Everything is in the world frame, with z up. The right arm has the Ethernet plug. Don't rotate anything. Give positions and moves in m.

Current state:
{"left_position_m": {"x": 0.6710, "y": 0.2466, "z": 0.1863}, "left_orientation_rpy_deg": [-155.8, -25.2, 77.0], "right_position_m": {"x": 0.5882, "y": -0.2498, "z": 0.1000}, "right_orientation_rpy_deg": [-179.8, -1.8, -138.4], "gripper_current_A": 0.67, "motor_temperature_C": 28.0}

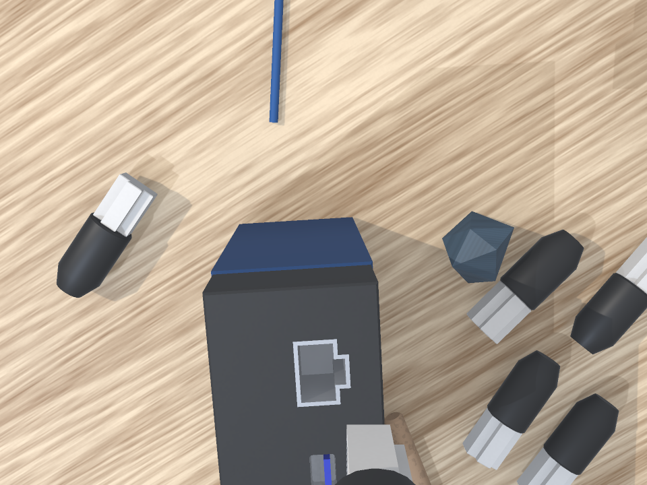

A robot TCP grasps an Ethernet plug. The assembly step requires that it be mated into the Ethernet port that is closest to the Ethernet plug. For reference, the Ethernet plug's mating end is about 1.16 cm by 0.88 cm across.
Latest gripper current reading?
0.67 A
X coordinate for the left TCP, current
0.6710 m
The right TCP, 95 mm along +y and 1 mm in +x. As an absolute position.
{"x": 0.5892, "y": -0.1548, "z": 0.1000}
